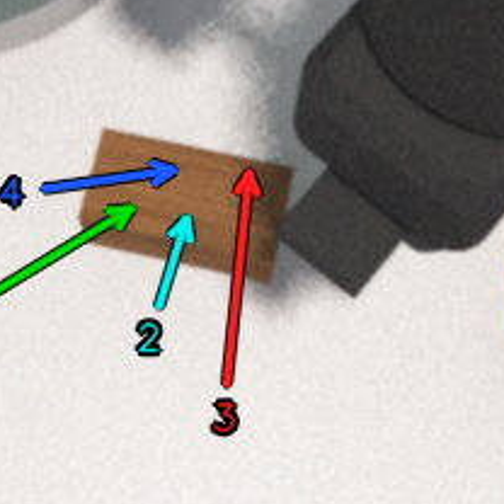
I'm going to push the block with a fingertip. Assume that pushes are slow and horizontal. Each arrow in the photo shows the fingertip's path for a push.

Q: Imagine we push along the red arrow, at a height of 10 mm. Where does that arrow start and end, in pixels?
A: From (226, 384) to (249, 173)

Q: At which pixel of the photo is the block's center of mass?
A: (187, 206)

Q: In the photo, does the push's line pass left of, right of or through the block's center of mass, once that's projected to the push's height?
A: Right of it

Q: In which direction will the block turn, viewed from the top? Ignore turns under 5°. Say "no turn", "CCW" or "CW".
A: CCW
